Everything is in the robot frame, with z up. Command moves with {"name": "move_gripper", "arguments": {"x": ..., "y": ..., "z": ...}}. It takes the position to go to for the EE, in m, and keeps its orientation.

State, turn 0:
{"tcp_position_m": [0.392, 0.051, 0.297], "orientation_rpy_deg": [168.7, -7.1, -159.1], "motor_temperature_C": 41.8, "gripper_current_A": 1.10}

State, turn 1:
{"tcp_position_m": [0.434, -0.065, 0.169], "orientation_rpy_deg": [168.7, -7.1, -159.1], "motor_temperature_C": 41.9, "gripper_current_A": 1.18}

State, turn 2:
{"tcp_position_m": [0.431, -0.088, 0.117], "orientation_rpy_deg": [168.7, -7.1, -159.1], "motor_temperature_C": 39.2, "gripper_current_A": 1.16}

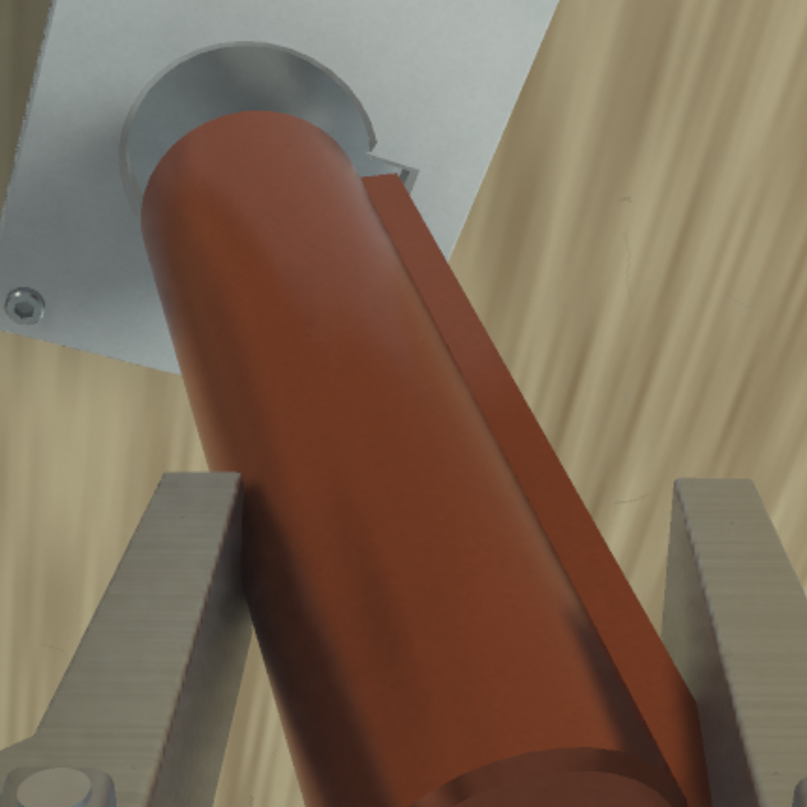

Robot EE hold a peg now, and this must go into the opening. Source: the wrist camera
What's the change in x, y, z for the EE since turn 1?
[-0.003, -0.023, -0.052]
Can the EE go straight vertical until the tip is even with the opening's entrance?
{"name": "move_gripper", "arguments": {"x": 0.431, "y": -0.088, "z": 0.104}}
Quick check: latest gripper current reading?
1.16 A
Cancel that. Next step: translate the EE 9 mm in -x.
{"name": "move_gripper", "arguments": {"x": 0.422, "y": -0.088, "z": 0.117}}
